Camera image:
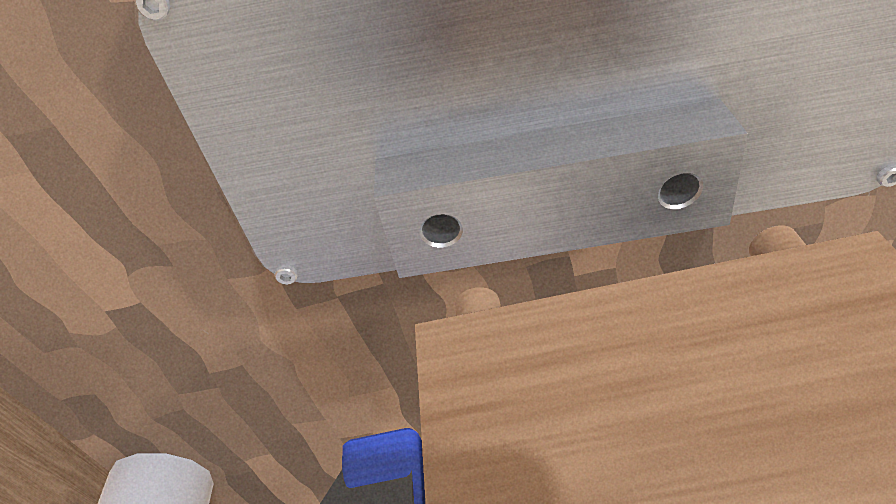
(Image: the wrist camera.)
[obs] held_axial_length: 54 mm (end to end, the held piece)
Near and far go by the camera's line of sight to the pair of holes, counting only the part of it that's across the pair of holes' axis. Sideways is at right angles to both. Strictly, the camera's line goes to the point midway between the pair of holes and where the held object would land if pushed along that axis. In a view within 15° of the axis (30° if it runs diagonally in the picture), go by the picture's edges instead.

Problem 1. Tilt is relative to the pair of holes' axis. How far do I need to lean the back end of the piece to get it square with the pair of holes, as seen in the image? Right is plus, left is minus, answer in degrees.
-2°

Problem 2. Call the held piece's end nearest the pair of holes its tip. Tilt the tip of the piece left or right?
Right

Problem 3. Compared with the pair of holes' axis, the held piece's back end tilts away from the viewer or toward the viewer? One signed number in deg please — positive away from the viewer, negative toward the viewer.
-1

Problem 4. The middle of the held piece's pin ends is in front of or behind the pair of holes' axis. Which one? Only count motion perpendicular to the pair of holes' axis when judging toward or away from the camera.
In front

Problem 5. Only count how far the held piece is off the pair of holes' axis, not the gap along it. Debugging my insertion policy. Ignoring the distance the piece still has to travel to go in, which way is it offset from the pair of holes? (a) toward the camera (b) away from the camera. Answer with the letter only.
a

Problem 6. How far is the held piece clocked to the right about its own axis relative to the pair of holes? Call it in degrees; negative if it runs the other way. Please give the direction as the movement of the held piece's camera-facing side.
-2

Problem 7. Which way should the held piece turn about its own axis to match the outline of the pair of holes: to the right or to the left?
Right

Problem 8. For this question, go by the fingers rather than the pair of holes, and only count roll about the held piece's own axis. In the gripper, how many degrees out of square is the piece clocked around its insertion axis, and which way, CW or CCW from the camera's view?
2° CW

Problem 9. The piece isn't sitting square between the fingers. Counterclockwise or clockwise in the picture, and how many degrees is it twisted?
Clockwise, 2°
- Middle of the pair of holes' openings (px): (559, 211)
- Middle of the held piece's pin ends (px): (621, 271)
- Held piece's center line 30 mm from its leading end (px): (696, 440)
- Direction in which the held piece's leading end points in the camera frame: [-0.09, -0.65, 0.75]
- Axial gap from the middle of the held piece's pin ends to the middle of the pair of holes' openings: 23.6 mm
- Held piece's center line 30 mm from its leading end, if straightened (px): (688, 444)
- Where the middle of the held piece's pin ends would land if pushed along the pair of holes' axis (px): (586, 182)
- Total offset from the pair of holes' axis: 7.9 mm
